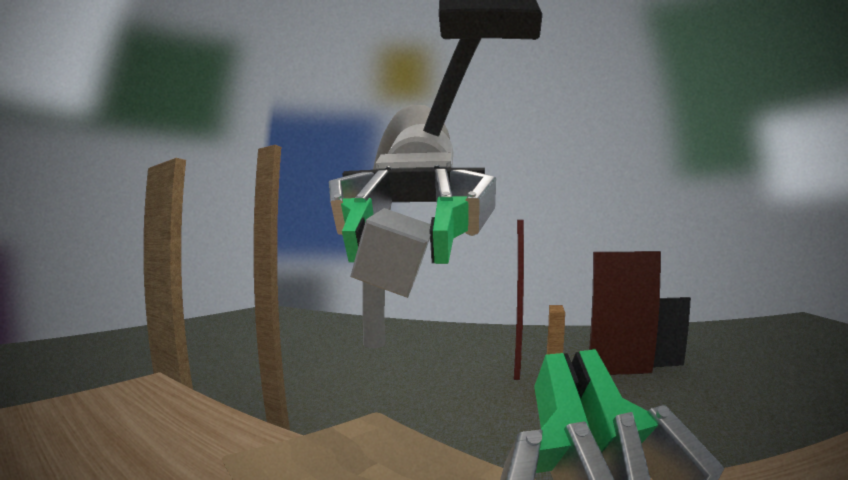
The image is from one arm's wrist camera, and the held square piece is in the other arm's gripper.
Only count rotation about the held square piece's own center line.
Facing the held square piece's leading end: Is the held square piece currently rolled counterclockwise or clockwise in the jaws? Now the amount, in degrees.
Clockwise, 20°
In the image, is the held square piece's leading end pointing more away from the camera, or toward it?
Toward
